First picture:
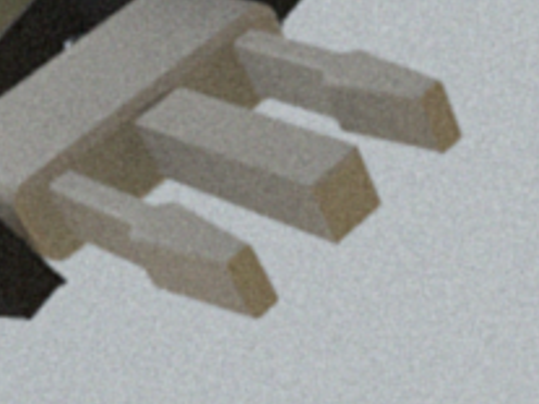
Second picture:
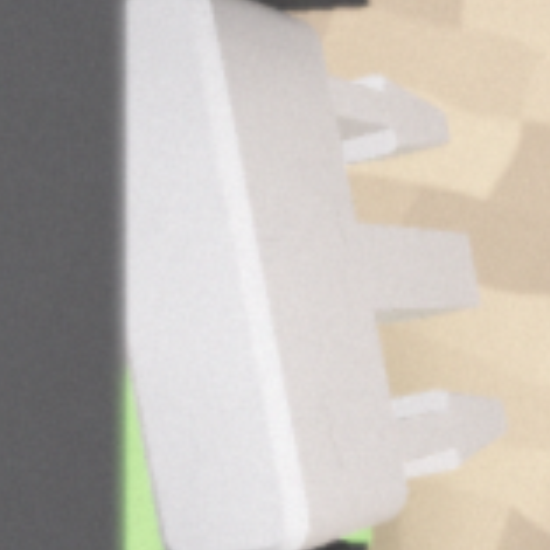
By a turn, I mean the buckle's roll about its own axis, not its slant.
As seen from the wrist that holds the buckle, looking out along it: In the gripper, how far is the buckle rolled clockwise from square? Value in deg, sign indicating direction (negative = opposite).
-12
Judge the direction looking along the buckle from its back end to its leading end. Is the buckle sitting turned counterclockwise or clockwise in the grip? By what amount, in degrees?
counterclockwise, 12 degrees
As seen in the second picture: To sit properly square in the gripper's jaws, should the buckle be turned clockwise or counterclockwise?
clockwise
